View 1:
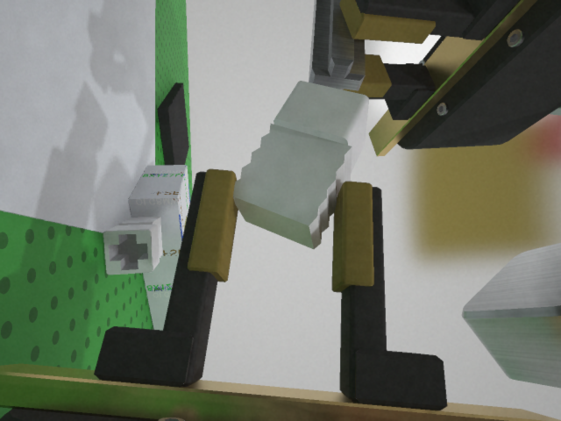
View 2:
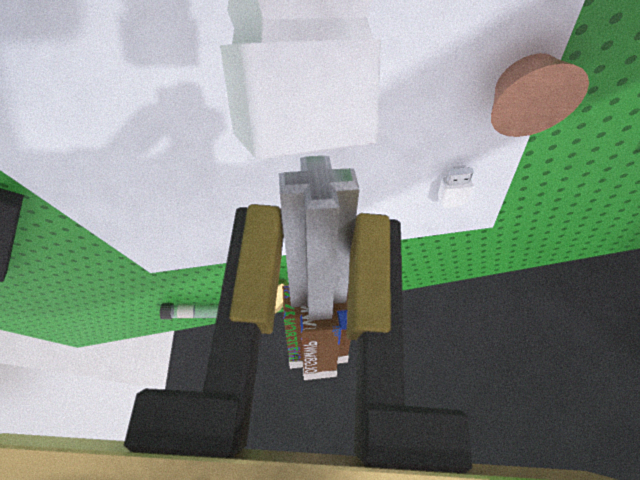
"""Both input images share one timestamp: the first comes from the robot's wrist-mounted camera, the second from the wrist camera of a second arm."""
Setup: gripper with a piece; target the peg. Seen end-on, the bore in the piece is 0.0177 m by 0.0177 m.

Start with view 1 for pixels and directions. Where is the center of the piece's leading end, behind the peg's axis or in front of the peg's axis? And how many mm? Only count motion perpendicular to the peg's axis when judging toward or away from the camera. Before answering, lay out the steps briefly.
View 1: leading end at (333, 115), peg at (335, 82)
View 2: leading end at (300, 138), peg at (318, 176)
Let g be the gap along the axis, d the offset away from view 1's camera, and s the offset to the right in view 1
s ≈ -0.5 mm
In view 1 it looks 9.2 mm out along the axis: 0.72 g + 0.69 d = 9.2
In view 2 it looks -3.4 mm across the axis (right is positive): -0.95 d + 0.31 s = -3.4
Solving: g = 9.5 mm, d = 3.4 mm
Final answer: 3.4 mm behind
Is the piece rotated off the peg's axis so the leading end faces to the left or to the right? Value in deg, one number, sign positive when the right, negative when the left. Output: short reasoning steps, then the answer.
Leading end at (333, 115)
30 mm back along its center line: (290, 192)
If it were straight, that would be at (330, 204)
The difference has a component of 40.0 px to the left
At about 3.66 px/mm, that's 40.0 / 3.66 = 10.9 mm
Its back end leans asin(10.9 / 30) = 21° that way, so its leading end points to the right
Final answer: 21
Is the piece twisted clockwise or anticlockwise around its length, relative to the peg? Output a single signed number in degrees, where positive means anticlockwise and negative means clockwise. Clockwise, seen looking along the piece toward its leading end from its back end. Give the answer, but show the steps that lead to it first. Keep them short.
Across its leading end, its midline runs from (301, 106) to (367, 123)
Matched to the peg, that would run from (301, 100) to (365, 130)
So it's rolled about 16° anticlockwise
Final answer: 16
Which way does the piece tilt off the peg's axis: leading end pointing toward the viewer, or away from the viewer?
Away
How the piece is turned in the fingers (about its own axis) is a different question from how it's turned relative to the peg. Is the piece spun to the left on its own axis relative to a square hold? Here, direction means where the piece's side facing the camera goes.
Yes
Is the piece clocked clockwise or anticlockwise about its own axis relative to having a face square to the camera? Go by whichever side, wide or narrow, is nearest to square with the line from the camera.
Anticlockwise
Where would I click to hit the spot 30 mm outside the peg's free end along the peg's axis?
(333, 167)
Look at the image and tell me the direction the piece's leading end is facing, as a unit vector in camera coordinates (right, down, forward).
[0.45, -0.82, 0.36]
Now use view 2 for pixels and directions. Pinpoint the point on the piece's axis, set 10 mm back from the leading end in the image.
(296, 79)
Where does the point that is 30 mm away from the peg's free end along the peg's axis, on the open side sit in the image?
(319, 14)
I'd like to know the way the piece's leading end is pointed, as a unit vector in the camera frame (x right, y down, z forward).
[0.03, 0.88, 0.47]
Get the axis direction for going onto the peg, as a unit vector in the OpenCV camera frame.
[-0.02, 0.65, 0.76]
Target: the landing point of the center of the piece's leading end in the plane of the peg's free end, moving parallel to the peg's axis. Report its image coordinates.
(302, 178)
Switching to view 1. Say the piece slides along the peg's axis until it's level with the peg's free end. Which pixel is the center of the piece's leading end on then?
(333, 90)
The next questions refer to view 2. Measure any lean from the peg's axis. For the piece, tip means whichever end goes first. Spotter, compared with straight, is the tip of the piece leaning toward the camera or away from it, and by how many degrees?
Toward the camera, 22°
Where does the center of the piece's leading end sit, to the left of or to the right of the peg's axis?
Left
